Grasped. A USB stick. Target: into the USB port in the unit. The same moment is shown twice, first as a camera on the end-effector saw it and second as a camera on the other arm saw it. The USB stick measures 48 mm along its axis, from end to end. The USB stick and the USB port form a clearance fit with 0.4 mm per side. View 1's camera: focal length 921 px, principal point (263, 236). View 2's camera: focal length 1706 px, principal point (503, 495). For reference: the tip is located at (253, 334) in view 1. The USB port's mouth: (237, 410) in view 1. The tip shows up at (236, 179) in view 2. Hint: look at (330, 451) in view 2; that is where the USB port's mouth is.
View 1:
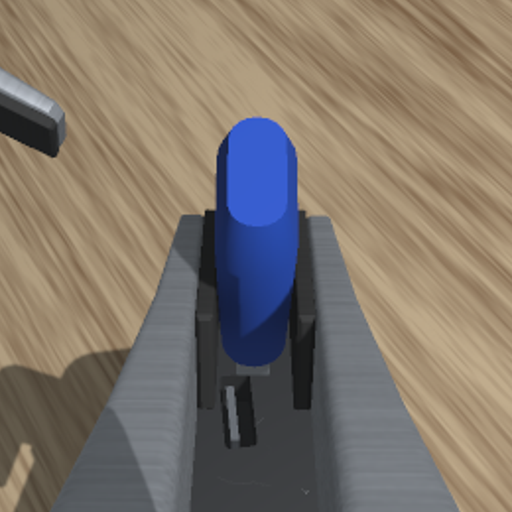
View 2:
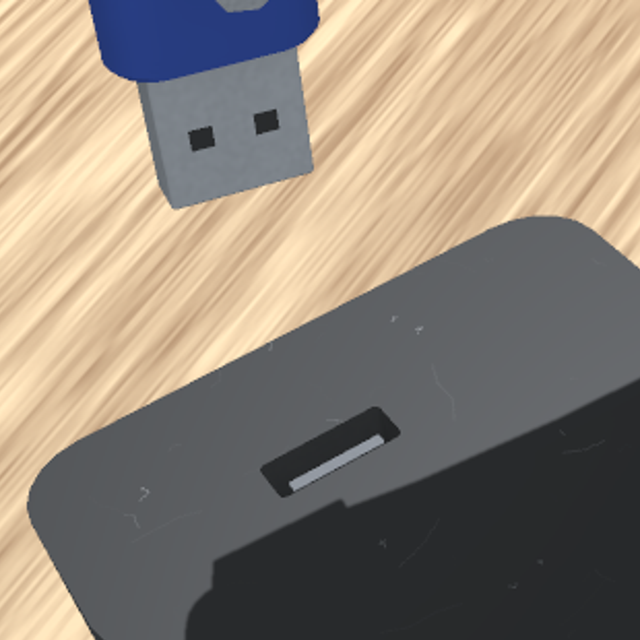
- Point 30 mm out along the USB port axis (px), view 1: (237, 329)
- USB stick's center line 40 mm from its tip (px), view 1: (256, 206)
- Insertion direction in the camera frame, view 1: [-0.02, 0.54, 0.84]
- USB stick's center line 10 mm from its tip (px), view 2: (216, 67)
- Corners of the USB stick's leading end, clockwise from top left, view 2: (157, 185), (297, 147), (315, 173), (173, 212)
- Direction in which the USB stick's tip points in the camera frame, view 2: [0.05, 0.73, 0.68]
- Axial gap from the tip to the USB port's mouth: 29.3 mm
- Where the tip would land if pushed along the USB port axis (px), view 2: (325, 435)
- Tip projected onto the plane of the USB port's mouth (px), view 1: (251, 412)
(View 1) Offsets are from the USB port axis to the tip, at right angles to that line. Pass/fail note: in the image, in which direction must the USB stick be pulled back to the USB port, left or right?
Left
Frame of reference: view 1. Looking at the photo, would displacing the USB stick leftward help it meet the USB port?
Yes
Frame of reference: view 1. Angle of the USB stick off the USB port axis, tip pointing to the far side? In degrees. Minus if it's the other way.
8
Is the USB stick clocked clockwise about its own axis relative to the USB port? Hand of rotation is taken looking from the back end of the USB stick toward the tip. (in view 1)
Yes
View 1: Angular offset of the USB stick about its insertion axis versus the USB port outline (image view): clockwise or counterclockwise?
clockwise
